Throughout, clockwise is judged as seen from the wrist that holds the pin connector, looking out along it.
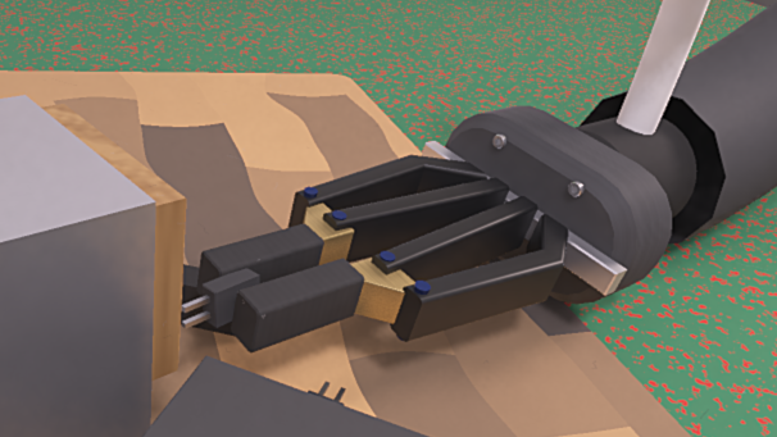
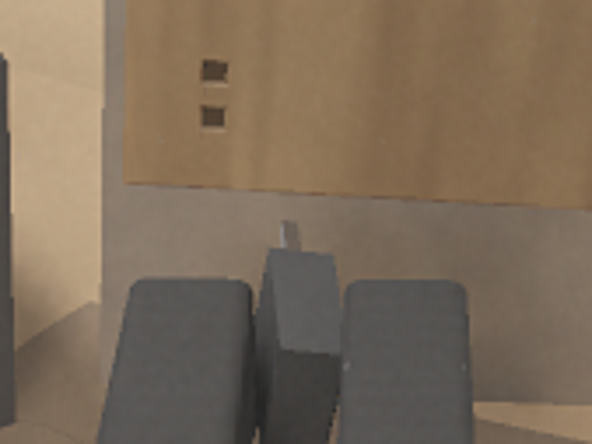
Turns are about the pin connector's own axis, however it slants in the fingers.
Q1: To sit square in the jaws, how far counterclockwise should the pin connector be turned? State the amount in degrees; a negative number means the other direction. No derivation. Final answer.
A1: 12
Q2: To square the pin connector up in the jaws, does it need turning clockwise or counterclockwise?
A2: Counterclockwise
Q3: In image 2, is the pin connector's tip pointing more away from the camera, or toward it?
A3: Away
